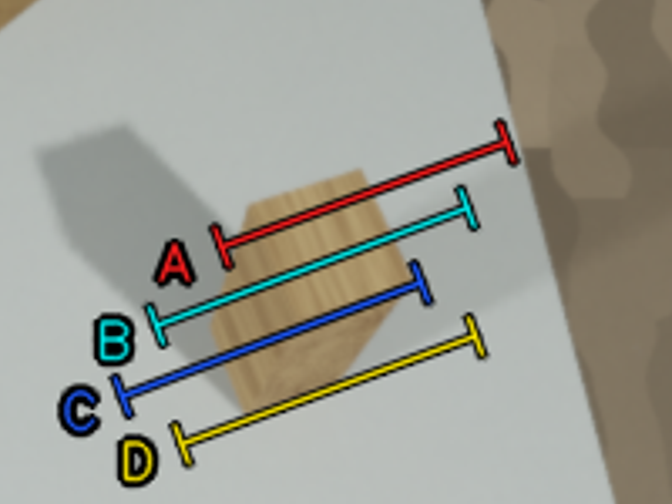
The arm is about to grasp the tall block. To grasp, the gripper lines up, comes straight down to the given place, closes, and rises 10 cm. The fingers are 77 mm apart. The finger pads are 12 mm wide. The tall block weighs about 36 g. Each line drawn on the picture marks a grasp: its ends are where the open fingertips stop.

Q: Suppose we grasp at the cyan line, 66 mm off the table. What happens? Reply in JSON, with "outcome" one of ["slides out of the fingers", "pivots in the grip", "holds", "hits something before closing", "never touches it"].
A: {"outcome": "holds"}
